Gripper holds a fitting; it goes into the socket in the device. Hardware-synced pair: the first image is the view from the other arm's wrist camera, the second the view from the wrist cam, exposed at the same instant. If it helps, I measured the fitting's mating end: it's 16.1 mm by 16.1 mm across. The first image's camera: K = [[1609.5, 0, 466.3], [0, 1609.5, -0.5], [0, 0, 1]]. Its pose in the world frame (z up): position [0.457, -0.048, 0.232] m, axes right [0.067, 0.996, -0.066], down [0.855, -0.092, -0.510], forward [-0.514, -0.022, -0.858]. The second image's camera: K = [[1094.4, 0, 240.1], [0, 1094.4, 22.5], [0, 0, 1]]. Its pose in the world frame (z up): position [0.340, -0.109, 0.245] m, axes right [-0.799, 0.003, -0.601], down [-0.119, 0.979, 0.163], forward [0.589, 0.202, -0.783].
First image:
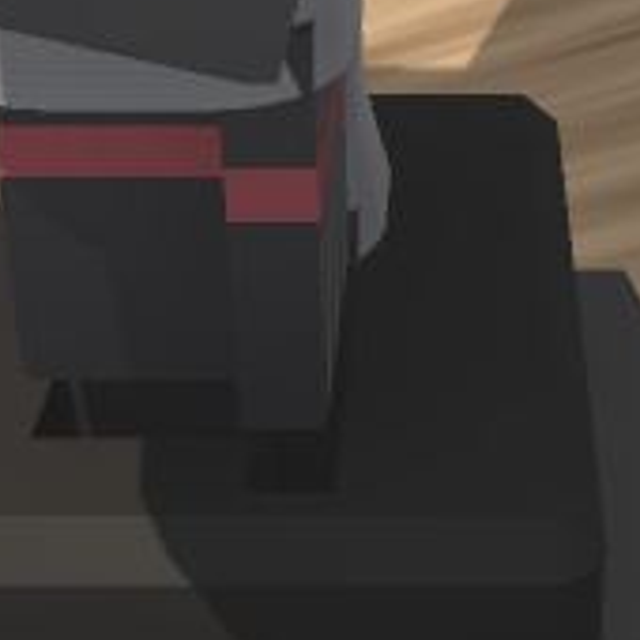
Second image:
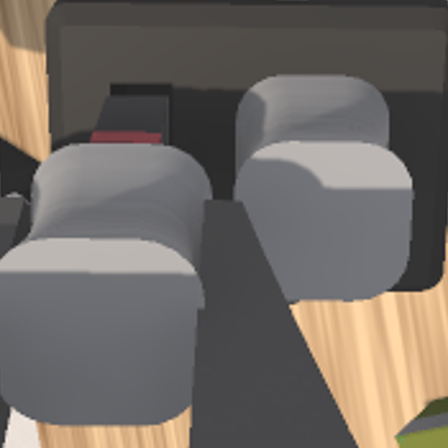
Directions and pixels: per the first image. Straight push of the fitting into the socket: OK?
Yes. It's lined up and straight, so guide it straight in.
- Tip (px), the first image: (190, 339)
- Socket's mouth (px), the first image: (196, 393)
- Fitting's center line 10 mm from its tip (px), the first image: (177, 176)
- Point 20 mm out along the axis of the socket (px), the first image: (170, 62)
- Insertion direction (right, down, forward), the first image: [0.00, 0.92, 0.39]
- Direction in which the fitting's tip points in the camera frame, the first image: [0.00, 0.92, 0.38]
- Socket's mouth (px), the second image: (142, 144)
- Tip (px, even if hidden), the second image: (139, 155)
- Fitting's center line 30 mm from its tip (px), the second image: (109, 281)
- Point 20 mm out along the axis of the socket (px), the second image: (125, 217)
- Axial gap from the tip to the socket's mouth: 3.5 mm
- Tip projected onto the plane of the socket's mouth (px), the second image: (141, 143)
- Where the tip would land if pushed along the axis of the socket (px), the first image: (194, 394)
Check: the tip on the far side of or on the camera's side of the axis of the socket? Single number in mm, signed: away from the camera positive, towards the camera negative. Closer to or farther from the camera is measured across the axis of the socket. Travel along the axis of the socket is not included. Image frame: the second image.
-0.1
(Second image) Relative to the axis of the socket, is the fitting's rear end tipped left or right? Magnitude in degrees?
0°
